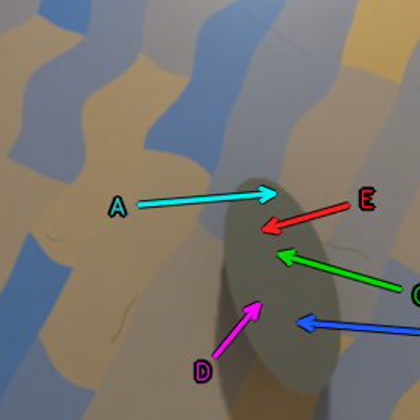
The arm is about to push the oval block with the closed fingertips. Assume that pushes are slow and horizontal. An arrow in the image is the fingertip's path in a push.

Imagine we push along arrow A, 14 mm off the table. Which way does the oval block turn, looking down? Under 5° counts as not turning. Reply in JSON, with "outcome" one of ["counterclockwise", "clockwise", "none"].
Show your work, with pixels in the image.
The push goes from [139, 204] to [273, 193].
In the image, it goes mostly right.
The center of mass is at [278, 278].
The push's line passes above the center of mass.
Pushing right, above the center of mass, turns it clockwise.
Answer: {"outcome": "clockwise"}
